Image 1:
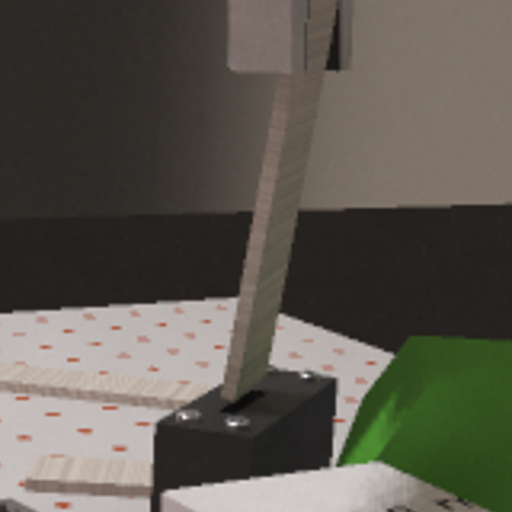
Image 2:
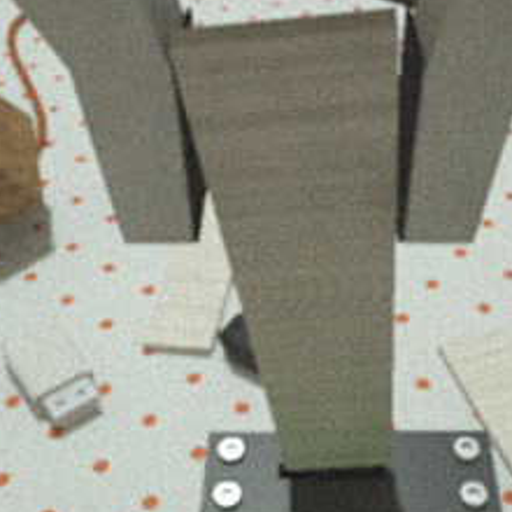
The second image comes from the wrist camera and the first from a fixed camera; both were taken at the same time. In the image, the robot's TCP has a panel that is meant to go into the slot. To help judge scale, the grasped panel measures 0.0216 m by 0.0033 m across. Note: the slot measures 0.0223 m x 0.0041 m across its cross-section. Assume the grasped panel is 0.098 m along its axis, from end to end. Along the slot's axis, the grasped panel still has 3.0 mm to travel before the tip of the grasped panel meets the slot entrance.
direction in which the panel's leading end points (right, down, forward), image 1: [-0.21, 0.92, 0.32]
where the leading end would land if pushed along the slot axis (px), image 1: (243, 399)
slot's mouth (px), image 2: (332, 471)

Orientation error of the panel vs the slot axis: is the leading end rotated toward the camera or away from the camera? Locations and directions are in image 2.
away

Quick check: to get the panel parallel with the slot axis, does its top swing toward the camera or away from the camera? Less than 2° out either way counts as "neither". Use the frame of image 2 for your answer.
away
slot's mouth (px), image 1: (243, 401)
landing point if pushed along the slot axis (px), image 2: (338, 468)
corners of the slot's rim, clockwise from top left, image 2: (278, 462), (385, 462), (387, 479), (278, 479)

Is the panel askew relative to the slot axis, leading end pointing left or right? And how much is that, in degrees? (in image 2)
3.5° right
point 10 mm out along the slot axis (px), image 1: (246, 357)
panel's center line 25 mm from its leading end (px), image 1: (263, 280)
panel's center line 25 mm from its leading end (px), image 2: (331, 401)
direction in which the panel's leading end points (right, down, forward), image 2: [0.10, 0.54, 0.83]
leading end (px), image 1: (243, 386)
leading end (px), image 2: (338, 460)
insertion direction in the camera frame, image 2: [0.03, 0.66, 0.75]
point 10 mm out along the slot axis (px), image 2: (332, 443)

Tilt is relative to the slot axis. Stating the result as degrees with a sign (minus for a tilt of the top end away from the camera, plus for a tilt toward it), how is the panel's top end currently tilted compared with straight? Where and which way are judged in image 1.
+6.2°

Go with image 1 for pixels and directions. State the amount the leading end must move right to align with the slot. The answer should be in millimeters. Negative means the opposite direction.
0
